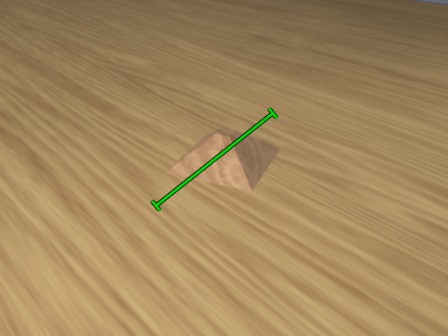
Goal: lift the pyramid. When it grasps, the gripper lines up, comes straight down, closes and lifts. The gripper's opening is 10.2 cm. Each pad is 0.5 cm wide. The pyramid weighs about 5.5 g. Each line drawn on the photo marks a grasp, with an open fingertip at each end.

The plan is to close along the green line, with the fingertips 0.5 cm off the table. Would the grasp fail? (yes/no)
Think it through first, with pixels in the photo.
Open fingertips: [155, 205] and [272, 113]
Way in: clear.
The fingers overlap it by 0.9 cm from their tips.
They meet a corner or a slope.
That's too steep for friction to hold.
Answer: yes
